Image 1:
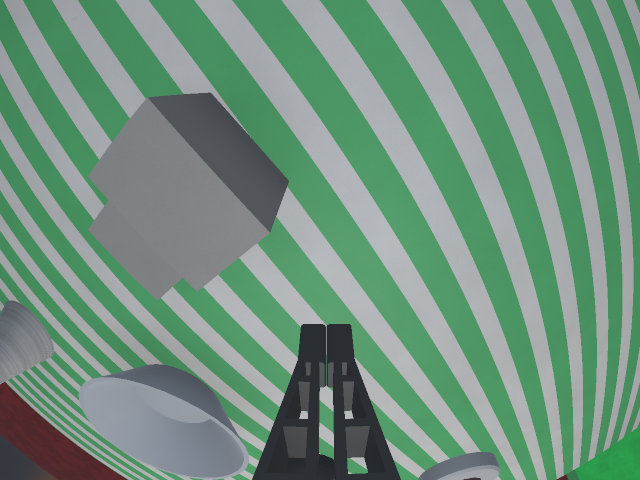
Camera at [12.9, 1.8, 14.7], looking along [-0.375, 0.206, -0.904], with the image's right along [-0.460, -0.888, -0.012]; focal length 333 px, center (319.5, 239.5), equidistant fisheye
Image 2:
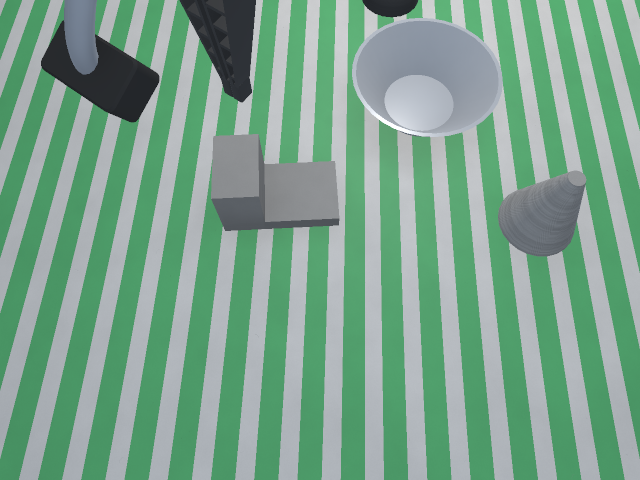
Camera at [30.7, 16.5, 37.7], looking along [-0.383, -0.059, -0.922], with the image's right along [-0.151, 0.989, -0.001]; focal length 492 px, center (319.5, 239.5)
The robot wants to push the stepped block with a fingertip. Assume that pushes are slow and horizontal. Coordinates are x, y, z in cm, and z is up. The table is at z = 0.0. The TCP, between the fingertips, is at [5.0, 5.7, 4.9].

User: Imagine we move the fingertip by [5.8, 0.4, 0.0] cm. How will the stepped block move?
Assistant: It slides, and turns counterclockwise by about 15° (seen from above).

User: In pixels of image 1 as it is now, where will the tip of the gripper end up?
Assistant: [234, 217]

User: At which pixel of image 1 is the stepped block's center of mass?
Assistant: [185, 194]

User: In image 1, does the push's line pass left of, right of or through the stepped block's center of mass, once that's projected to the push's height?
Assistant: Right of it
